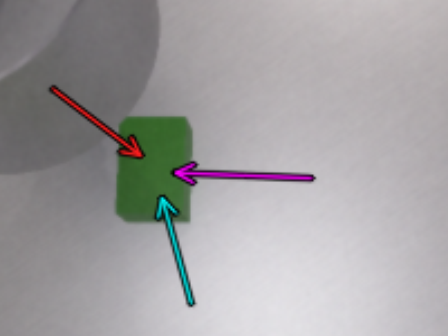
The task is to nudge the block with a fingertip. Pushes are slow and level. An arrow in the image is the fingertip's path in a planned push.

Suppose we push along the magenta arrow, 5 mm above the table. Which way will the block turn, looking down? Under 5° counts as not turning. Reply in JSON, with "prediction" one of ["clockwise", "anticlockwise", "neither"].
{"prediction": "neither"}
